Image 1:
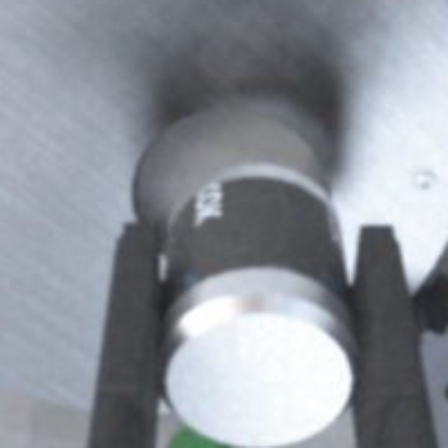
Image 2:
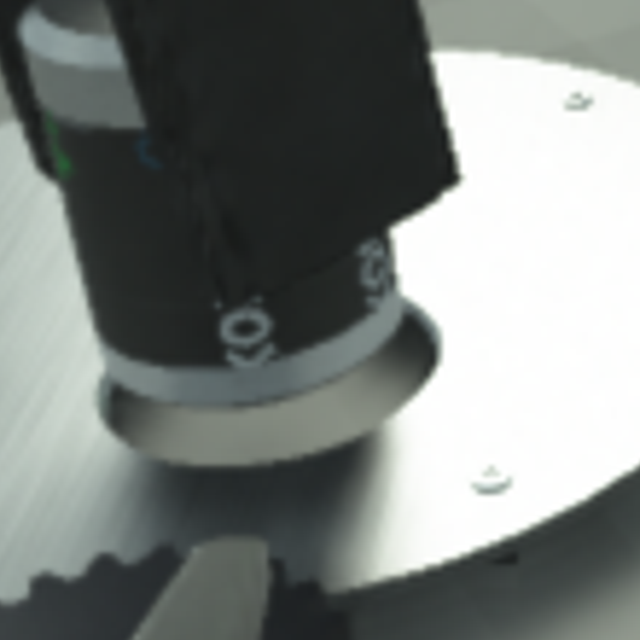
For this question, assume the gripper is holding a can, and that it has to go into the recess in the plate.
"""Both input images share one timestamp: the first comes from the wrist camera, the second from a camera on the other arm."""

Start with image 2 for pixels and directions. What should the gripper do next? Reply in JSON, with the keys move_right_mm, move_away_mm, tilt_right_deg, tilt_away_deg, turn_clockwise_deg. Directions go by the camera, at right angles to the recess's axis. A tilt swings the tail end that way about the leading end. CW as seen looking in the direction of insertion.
{"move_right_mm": 0.9, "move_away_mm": 5.0, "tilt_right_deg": 0, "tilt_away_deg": 0, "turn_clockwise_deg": 0}
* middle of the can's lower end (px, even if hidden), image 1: x=254, y=232
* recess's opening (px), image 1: x=230, y=199
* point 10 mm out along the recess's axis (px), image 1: x=230, y=230
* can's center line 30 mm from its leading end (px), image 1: x=257, y=344
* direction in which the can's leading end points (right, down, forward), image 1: [0.01, -0.62, 0.78]
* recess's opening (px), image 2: x=270, y=366
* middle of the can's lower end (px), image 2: x=256, y=338
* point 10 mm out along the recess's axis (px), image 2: x=253, y=282
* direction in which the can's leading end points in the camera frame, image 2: [0.12, 0.86, 0.49]
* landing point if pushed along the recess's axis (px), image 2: x=267, y=392
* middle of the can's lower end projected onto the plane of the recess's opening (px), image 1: x=253, y=212
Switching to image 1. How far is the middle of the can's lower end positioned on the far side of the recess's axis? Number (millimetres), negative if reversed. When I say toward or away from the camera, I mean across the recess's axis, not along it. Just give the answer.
3
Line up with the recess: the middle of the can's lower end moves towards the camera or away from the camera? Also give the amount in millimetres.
towards, 3 mm
